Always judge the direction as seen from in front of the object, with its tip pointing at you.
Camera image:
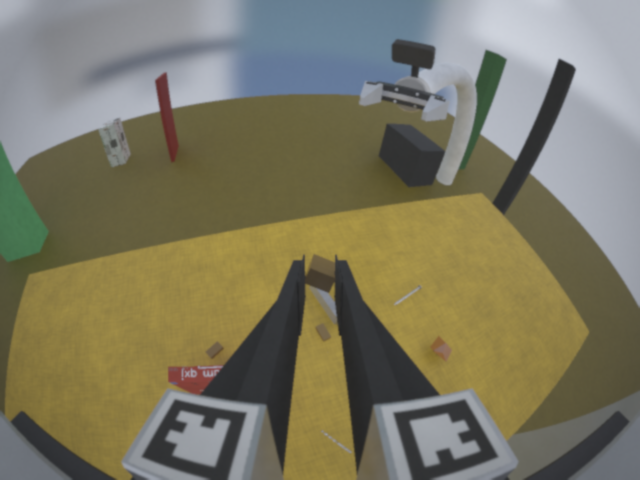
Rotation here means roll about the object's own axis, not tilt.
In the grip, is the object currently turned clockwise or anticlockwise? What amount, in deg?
23° anticlockwise
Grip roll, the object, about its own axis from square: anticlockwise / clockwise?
anticlockwise
